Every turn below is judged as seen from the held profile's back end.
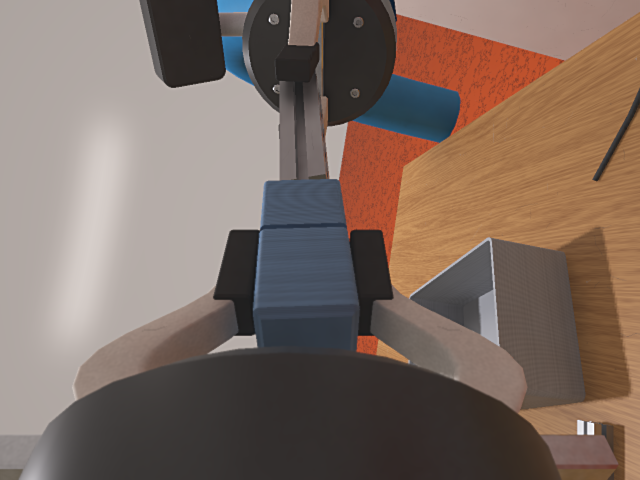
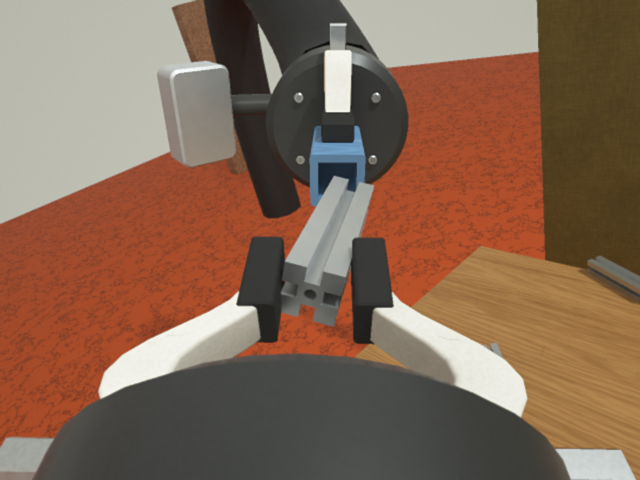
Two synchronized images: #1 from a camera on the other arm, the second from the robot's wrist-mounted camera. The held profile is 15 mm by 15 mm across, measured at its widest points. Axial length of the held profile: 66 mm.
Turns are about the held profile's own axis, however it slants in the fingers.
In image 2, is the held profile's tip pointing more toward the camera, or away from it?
Away
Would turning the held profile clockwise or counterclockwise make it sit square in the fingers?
Counterclockwise
